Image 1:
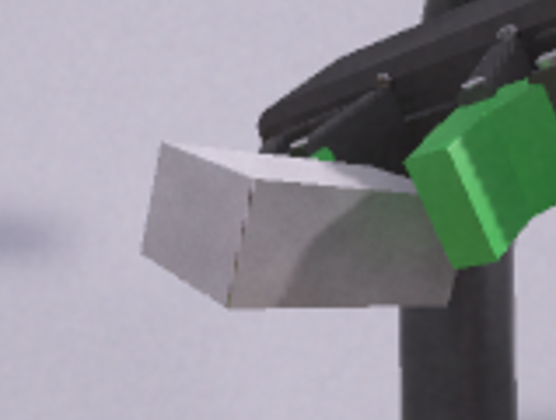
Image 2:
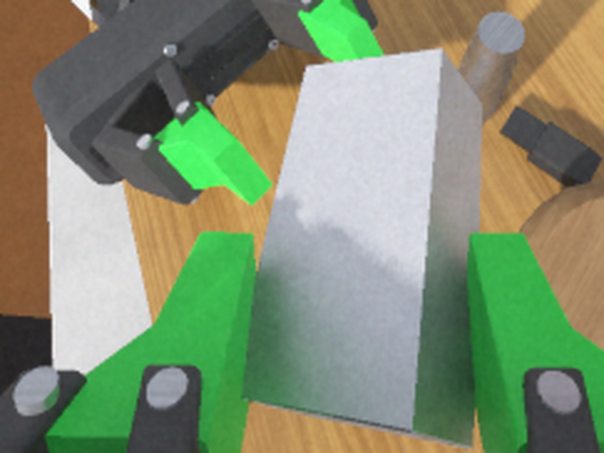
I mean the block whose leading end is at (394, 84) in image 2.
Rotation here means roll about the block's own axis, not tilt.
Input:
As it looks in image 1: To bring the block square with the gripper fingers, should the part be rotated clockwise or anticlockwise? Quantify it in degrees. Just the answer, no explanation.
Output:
Anticlockwise, 28°
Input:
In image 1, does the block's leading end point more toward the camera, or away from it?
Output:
Toward
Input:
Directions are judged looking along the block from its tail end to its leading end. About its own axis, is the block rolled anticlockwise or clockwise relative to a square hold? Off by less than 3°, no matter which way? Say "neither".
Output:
Anticlockwise
